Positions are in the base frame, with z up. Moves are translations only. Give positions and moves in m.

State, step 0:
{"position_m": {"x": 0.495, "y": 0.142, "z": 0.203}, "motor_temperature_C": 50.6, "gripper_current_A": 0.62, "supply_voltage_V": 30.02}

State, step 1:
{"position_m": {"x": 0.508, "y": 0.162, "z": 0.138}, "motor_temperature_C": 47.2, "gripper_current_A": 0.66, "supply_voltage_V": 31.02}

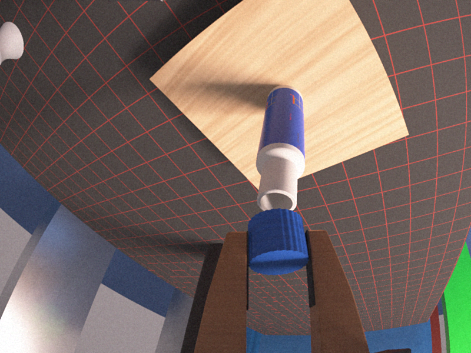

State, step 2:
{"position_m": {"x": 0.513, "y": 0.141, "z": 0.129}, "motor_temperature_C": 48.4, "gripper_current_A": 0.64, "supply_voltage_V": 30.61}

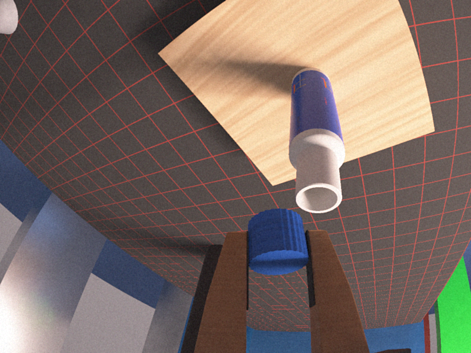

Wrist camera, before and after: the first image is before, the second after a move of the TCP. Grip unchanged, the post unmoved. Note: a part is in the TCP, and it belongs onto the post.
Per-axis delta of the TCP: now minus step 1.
{"x": 0.005, "y": -0.021, "z": -0.009}
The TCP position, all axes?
{"x": 0.513, "y": 0.141, "z": 0.129}
